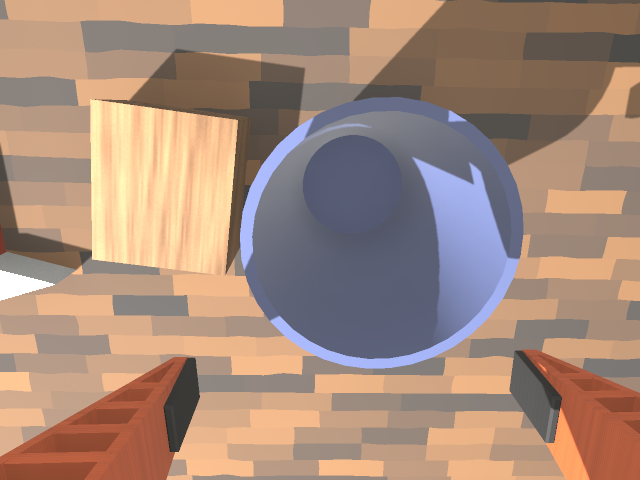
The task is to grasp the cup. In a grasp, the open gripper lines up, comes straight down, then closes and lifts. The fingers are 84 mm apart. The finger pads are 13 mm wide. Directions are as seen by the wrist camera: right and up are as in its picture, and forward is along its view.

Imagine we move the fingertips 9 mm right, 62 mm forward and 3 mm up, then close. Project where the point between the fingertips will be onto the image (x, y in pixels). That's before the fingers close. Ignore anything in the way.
(365, 320)

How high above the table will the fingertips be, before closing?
60 mm

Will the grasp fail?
Yes

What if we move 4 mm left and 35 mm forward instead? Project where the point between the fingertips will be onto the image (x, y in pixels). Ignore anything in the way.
(335, 344)

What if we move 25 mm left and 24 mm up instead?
(261, 284)
